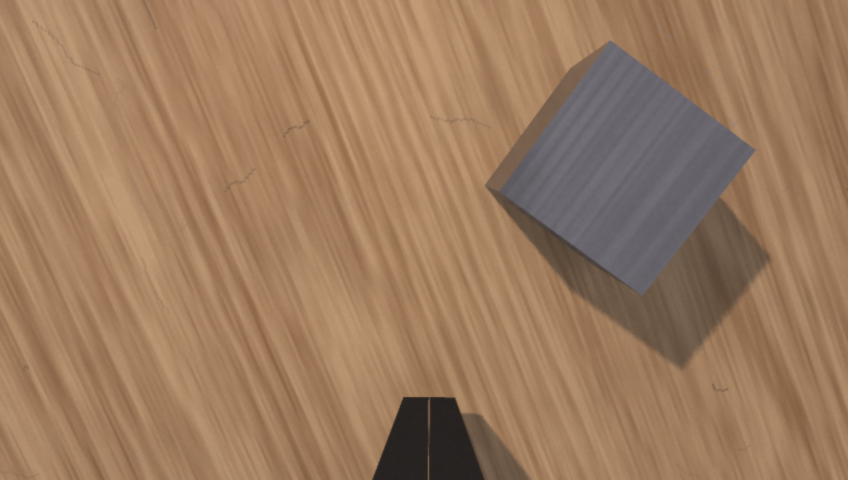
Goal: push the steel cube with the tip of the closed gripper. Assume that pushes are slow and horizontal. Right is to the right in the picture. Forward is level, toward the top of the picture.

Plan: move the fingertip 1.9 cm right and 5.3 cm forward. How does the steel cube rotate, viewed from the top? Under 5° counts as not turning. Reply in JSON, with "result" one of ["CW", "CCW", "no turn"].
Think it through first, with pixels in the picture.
The push goes from (429, 408) to (515, 176).
In the picture, it goes mostly up.
The center of mass is at (602, 170). Projected to the push's height, it's at (593, 169).
The push's line passes left of the center of mass.
Pushing up, left of the center of mass, turns it clockwise.
Answer: {"result": "CW"}

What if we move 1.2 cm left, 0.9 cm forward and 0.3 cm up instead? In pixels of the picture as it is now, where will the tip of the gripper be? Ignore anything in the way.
(375, 374)
